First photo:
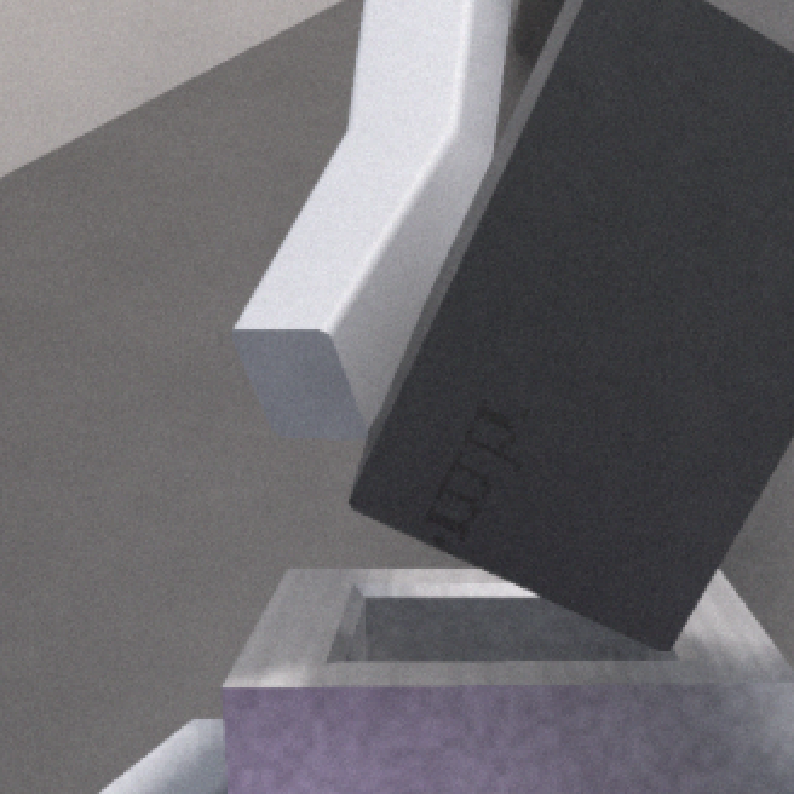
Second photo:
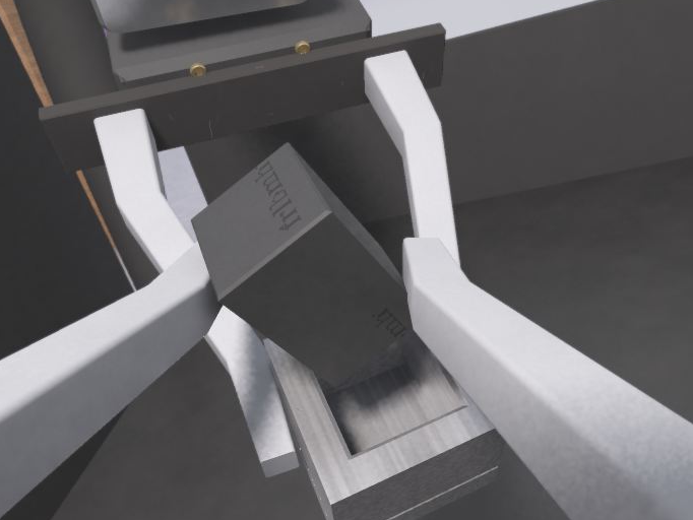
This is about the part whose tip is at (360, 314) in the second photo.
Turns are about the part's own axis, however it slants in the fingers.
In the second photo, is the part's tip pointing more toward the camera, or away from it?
away
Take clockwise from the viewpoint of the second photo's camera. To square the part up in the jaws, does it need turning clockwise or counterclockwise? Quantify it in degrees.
24.9° clockwise
